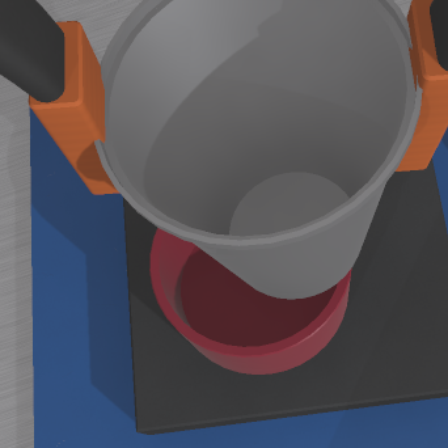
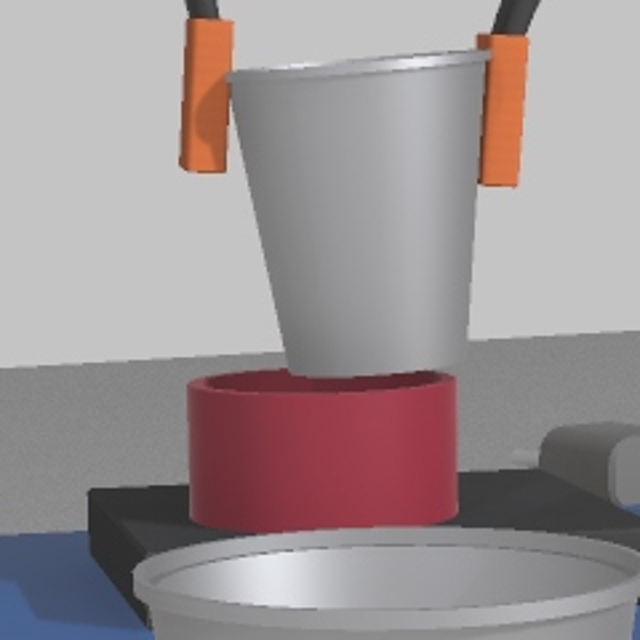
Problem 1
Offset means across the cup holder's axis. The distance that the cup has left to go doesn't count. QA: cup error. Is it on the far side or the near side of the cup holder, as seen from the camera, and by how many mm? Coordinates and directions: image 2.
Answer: Far side, 7 mm

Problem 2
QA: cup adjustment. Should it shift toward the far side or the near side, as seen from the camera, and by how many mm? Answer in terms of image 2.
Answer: Near side, 7 mm

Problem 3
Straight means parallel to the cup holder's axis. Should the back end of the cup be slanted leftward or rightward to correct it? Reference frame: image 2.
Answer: It should be slanted rightward.

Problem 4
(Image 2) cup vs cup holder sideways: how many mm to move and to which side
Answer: 12 mm, left

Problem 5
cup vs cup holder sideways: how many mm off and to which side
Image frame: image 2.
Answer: 12 mm, right

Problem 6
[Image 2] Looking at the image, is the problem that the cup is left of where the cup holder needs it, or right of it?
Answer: It's right of it.
